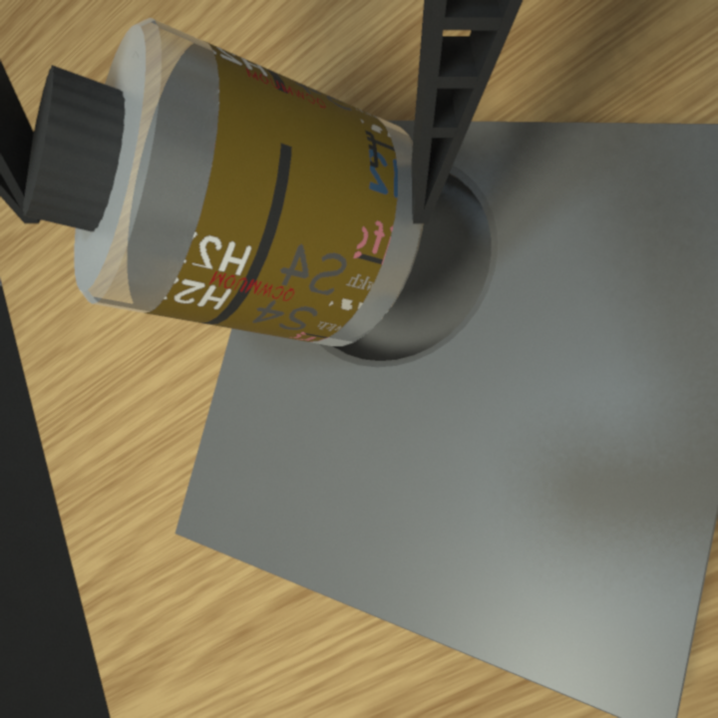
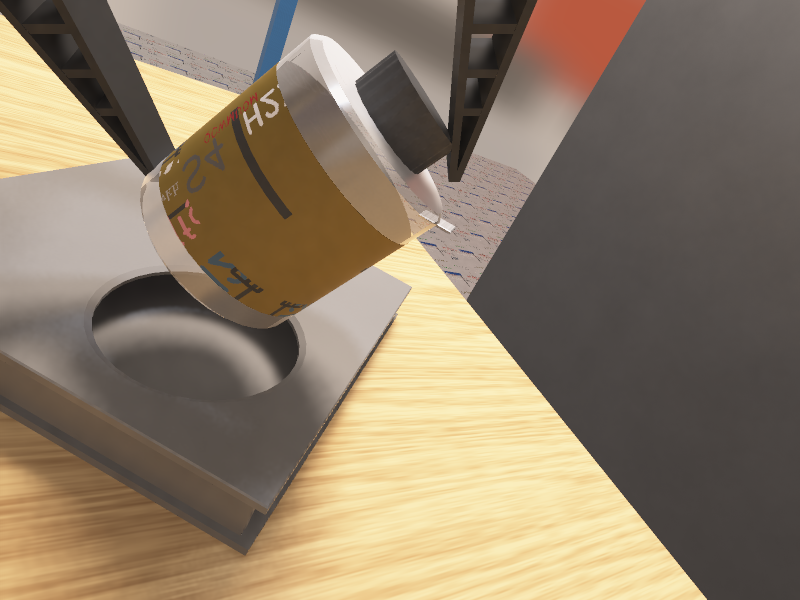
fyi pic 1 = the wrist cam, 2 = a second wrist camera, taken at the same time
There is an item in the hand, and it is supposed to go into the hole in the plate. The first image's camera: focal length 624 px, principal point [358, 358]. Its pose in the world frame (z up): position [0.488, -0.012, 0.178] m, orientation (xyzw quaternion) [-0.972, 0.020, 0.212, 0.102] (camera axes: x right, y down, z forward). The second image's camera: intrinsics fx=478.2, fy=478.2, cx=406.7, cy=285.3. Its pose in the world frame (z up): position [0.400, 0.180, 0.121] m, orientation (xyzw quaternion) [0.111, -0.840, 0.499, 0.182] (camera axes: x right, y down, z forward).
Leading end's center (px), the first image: [357, 237]
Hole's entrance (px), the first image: [386, 257]
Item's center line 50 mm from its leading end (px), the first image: [157, 177]
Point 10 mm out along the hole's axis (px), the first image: [372, 245]
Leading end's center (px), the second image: [223, 248]
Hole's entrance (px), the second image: [206, 324]
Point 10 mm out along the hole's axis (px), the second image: [214, 299]
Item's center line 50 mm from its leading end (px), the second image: [356, 151]
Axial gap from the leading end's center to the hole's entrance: 26 mm
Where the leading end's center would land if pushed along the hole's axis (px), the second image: [203, 314]
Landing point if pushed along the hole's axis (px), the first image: [394, 269]
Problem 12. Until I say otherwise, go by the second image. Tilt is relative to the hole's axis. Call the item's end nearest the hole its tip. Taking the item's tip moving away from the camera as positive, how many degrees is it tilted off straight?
7°
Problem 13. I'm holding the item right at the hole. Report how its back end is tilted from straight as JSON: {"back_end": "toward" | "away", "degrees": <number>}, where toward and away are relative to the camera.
{"back_end": "toward", "degrees": 7}
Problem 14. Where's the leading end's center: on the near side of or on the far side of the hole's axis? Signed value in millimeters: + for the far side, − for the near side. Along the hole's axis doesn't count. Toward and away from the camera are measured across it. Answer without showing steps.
4
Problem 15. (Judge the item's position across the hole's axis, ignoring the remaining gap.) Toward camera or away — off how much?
4 mm away from the camera.
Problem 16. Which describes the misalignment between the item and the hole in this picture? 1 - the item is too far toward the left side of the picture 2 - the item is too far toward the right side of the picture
1
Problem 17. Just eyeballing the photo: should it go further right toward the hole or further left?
It should go further right.
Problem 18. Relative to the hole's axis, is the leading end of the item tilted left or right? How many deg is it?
Left, 30°
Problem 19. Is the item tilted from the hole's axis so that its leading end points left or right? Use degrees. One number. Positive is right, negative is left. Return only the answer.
-30
